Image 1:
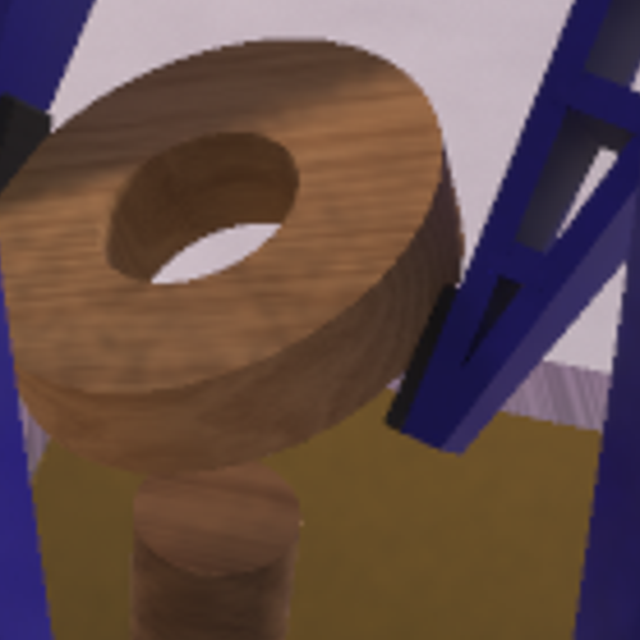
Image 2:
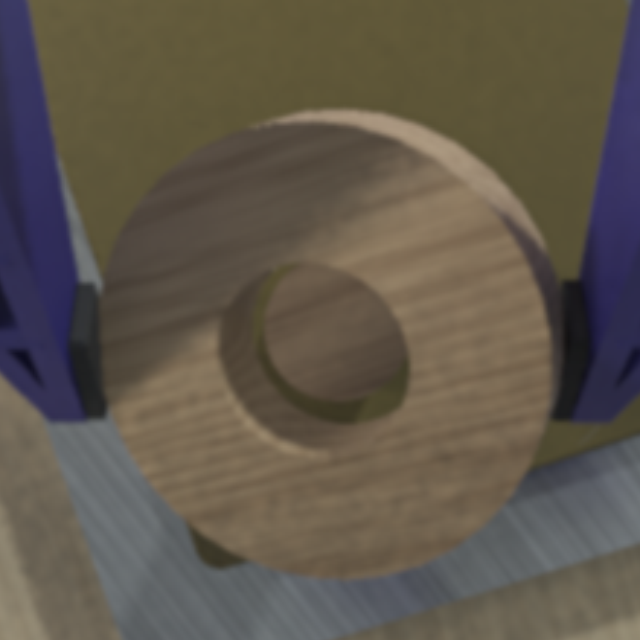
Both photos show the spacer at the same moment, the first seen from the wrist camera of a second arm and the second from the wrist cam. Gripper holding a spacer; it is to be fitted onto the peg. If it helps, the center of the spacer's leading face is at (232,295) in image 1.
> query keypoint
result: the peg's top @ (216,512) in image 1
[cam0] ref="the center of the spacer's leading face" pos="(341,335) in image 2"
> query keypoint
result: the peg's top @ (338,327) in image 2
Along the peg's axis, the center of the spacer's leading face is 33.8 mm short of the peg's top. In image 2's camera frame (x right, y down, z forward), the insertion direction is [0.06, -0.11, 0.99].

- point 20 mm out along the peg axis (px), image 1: (225,391)
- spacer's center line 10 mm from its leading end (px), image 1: (204,223)
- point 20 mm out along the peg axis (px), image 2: (339,332)
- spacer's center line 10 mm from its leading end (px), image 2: (316,357)
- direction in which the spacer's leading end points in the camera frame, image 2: [0.33, -0.31, 0.89]
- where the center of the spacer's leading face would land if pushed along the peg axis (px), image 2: (338,327)
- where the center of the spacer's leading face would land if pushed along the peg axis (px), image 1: (217,511)
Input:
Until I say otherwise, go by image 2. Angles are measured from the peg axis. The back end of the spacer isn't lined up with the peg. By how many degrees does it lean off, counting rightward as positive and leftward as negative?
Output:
-16°
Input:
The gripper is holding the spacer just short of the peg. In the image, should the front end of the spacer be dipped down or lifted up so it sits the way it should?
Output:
down
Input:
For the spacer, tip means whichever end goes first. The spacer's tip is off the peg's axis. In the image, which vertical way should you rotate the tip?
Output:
Down
